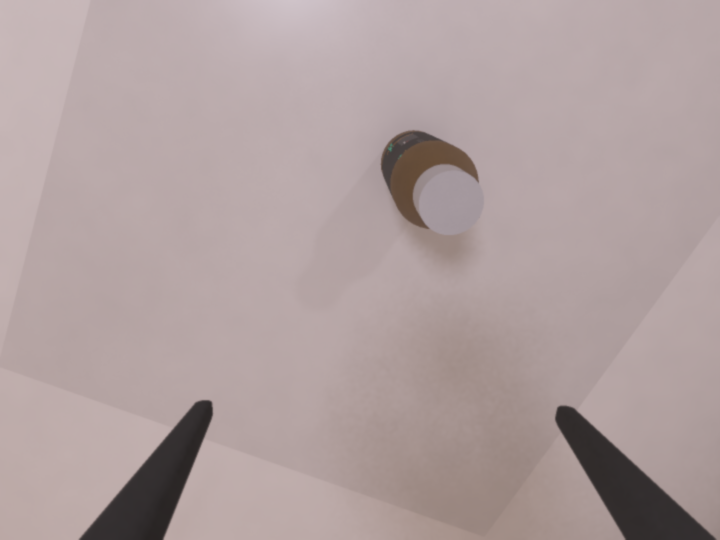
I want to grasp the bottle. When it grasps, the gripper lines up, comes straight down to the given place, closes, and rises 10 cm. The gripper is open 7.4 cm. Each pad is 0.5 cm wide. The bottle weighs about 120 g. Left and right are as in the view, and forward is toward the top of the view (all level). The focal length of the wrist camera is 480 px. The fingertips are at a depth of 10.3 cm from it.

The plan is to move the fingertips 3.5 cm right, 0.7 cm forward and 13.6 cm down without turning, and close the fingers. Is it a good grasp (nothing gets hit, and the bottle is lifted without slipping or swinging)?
No
